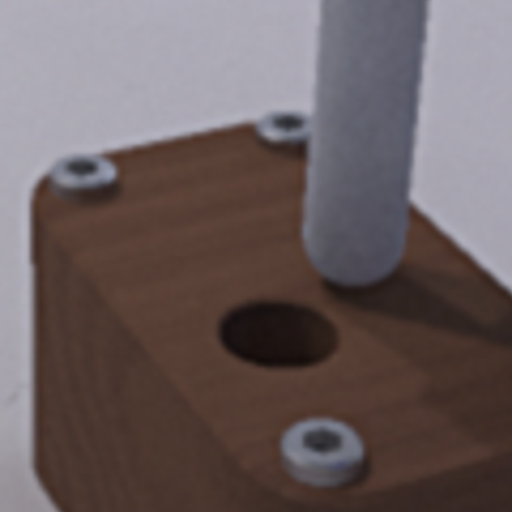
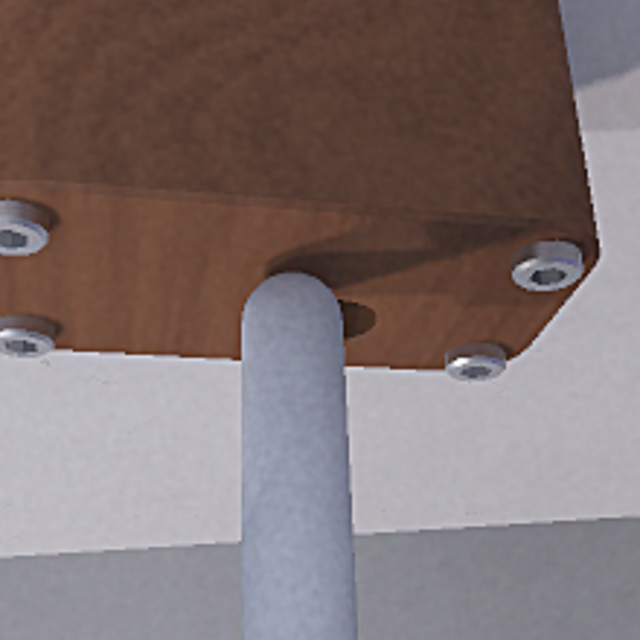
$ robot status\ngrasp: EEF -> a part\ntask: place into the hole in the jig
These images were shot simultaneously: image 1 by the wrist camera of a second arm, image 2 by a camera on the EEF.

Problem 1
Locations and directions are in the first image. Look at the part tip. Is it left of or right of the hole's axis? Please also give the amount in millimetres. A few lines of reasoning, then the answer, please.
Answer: Tip at (350, 276), hole at (280, 331)
Gap along the axis ≈ 0.2 mm
Pushed straight in, it lands at (350, 278)
Its miss has a component of 67.0 px right
Scale that way ≈ 11.79 px/mm
Offset = 67.0 / 11.79 = 5.7 mm
Final answer: Right, 5.7 mm

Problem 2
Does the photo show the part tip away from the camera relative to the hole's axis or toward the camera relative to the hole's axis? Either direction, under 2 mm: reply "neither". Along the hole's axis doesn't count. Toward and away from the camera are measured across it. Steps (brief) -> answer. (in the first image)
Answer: The first image: tip at (350, 276), hole at (280, 331)
The second image: tip at (291, 278), hole at (325, 323)
Let g be the gap along the axis, d the offset away from the first image's camera, and s the offset to the right in the first image
s ≈ 5.7 mm
In the first image it looks 5.1 mm out along the axis: 0.83 g + 0.56 d - 0.01 s = 5.1
In the second image it looks -4.1 mm out along the axis: 0.91 g - 0.27 d - 0.31 s = -4.1
Solving: g = 0.1 mm, d = 9.0 mm
Final answer: Away

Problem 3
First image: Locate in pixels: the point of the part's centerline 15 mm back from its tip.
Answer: (364, 126)

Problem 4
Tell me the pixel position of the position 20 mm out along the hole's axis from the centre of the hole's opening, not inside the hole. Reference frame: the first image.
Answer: (291, 121)

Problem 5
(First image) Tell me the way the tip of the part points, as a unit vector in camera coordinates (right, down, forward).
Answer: [-0.03, 0.89, 0.46]

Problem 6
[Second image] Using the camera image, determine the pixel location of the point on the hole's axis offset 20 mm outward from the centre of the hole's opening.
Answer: (328, 535)

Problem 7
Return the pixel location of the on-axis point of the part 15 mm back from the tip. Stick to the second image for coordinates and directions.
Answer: (295, 442)

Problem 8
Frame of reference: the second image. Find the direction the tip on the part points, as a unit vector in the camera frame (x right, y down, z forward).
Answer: [-0.03, -0.84, 0.55]

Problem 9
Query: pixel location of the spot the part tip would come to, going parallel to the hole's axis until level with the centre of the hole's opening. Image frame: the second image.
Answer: (291, 276)

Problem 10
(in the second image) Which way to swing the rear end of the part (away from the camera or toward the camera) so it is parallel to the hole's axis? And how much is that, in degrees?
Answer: 0 degrees

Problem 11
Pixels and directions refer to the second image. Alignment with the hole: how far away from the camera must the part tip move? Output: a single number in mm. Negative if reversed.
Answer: 10.2

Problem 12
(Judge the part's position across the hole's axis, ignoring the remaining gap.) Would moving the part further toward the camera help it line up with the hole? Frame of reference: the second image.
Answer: No
